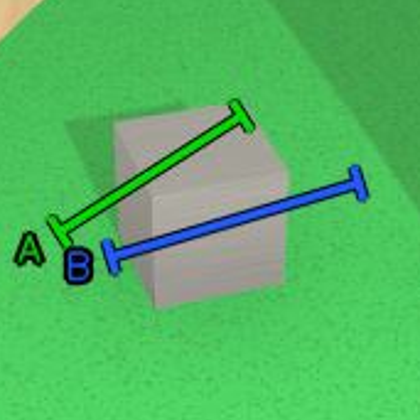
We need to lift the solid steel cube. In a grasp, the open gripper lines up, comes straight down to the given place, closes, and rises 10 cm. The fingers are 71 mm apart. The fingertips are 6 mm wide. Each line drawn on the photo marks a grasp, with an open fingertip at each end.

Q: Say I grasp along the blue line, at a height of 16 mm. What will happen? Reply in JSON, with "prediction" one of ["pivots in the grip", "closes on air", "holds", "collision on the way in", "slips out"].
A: {"prediction": "holds"}
